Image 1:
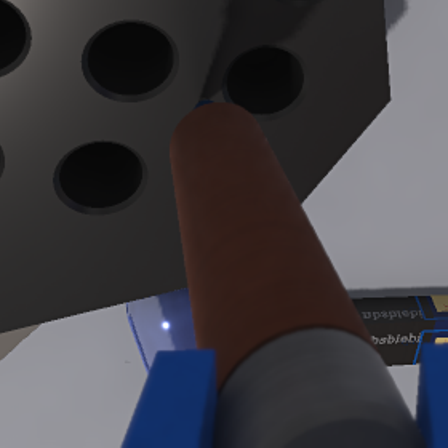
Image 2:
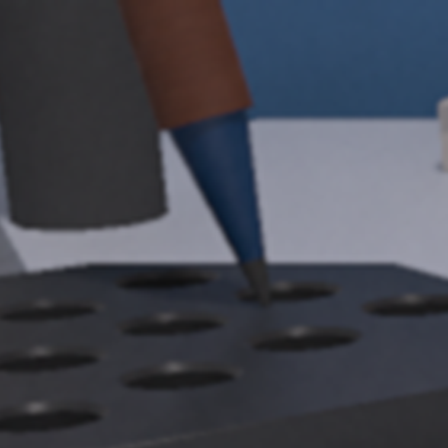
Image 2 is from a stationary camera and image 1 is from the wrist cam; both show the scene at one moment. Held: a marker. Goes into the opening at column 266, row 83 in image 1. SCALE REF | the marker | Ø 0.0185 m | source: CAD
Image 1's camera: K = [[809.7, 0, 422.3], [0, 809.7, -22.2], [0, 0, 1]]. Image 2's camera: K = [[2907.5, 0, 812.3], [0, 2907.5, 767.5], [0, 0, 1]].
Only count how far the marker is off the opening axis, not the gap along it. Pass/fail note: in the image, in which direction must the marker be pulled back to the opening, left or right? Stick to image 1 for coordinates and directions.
Right
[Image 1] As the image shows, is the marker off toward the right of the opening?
No
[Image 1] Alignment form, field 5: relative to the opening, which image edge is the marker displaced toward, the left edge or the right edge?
Left edge
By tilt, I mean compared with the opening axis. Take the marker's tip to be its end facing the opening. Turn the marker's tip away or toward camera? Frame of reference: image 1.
toward
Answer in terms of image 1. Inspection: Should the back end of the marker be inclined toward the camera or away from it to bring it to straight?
The back end should be inclined 15° away from the camera.
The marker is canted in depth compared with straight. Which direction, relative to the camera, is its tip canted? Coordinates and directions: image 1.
Away from the camera
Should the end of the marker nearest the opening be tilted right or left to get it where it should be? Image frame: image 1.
right
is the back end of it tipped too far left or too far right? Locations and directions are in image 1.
right
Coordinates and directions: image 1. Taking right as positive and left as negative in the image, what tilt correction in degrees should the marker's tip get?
4°
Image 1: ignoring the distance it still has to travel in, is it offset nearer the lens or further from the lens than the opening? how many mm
further from the lens, 1.2 mm
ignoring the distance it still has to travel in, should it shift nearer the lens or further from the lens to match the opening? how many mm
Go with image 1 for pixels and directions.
nearer the lens, 1.2 mm
